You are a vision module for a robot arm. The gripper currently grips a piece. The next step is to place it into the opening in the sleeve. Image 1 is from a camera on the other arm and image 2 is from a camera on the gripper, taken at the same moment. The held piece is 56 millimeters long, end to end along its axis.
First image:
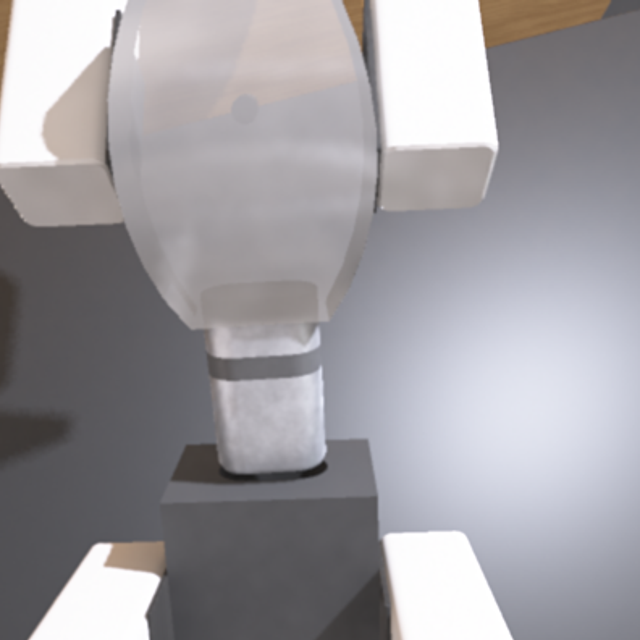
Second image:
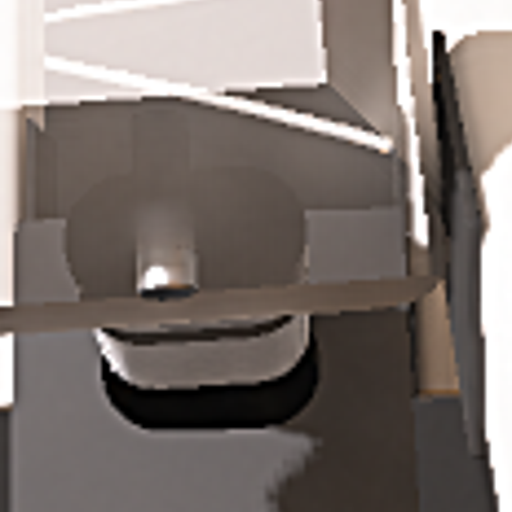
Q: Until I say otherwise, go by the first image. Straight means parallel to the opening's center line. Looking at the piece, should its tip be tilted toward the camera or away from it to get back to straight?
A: toward
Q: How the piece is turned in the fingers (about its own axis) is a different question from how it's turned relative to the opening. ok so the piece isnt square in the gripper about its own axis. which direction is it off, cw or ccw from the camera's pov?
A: ccw
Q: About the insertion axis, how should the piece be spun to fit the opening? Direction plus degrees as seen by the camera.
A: CW 3°
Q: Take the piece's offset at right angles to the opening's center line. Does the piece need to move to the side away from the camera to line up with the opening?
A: Yes
